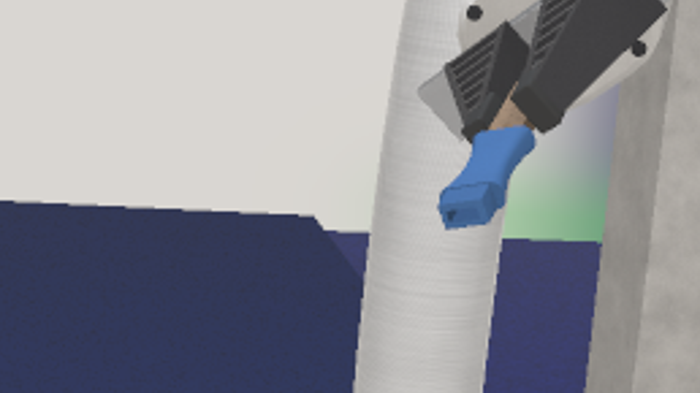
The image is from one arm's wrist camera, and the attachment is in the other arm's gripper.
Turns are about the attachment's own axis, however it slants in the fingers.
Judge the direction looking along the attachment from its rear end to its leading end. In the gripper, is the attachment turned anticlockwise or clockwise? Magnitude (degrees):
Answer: 23.1 deg anticlockwise
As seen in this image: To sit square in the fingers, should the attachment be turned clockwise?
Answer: no
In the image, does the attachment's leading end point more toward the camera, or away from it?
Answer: toward
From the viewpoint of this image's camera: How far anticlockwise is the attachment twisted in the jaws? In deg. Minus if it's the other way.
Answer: -23.1
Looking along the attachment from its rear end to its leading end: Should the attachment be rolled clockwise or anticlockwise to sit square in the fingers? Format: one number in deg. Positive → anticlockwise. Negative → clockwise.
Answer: -23.1
